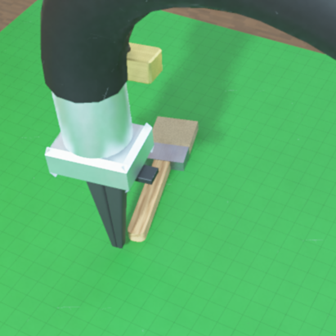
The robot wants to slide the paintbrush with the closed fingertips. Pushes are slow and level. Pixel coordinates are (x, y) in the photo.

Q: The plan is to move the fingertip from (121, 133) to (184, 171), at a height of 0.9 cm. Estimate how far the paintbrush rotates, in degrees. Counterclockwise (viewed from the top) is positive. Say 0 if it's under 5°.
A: -18
